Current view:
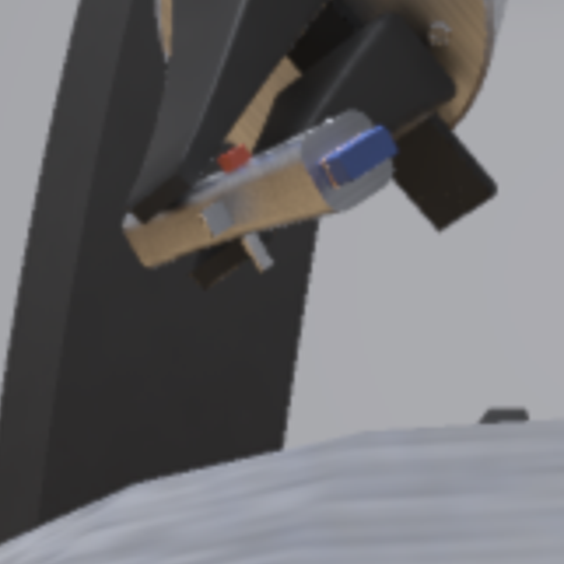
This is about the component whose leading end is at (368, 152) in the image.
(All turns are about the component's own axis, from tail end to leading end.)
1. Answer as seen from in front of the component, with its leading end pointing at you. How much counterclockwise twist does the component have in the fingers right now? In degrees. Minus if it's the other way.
-14
